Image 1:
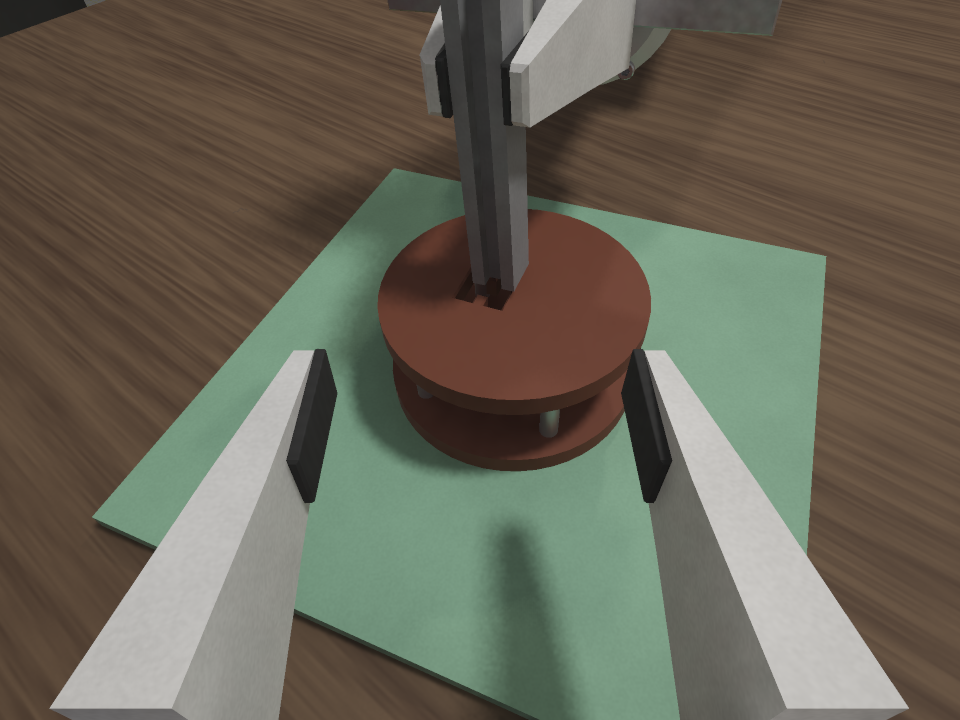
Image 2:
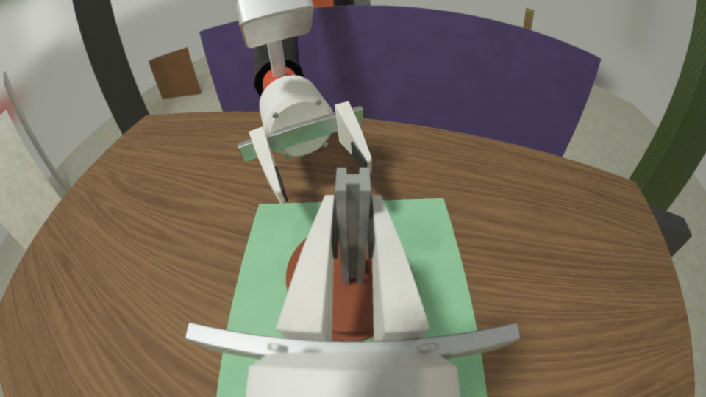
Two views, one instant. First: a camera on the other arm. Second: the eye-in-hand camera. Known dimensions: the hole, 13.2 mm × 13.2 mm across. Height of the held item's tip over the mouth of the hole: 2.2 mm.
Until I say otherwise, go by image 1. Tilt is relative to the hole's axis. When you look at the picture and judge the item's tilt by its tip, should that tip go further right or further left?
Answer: The tip should go further left.

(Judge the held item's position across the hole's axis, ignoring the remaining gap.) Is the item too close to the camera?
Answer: No.

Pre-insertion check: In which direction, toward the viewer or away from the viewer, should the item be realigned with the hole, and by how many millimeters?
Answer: Toward the viewer, 2.6 mm

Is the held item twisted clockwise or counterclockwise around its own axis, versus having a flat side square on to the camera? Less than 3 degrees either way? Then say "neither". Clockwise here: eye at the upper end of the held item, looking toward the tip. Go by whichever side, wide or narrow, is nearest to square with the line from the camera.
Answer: Clockwise

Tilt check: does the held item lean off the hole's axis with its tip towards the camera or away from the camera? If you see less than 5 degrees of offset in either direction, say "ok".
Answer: ok
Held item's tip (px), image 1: [501, 273]
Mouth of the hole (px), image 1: [486, 286]
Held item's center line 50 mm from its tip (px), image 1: [488, 86]
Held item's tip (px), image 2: [353, 274]
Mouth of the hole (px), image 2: [357, 270]
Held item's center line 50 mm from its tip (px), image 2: [353, 220]
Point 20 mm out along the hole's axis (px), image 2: [356, 252]
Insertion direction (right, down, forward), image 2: [0.04, 0.69, 0.73]
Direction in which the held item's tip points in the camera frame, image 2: [0.00, 0.68, 0.73]
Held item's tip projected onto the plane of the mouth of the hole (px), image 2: [353, 276]
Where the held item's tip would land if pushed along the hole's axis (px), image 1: [501, 279]

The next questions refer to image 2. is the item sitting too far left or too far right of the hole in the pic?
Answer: too far left

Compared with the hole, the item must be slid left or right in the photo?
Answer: Right

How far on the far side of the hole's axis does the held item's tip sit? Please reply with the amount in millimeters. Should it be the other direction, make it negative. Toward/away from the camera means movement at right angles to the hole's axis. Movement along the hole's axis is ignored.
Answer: -3.7

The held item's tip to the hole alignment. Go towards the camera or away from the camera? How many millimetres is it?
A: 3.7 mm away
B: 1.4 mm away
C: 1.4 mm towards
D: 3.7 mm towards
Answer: A
